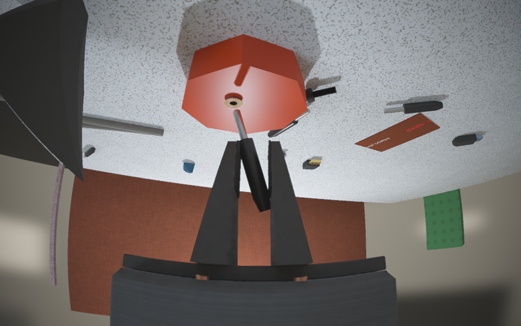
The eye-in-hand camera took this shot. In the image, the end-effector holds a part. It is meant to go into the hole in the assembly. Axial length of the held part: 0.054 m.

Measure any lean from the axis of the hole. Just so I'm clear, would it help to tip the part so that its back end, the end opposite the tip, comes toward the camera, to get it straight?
Yes

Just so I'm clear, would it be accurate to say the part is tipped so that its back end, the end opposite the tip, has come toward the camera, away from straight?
No

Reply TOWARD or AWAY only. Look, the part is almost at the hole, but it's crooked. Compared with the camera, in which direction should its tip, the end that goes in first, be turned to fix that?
AWAY

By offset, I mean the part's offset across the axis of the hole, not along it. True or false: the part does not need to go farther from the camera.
False

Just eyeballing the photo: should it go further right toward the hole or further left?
It should go further left.

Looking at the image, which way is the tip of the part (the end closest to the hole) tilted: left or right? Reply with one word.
left

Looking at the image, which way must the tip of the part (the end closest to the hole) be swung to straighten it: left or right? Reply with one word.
right
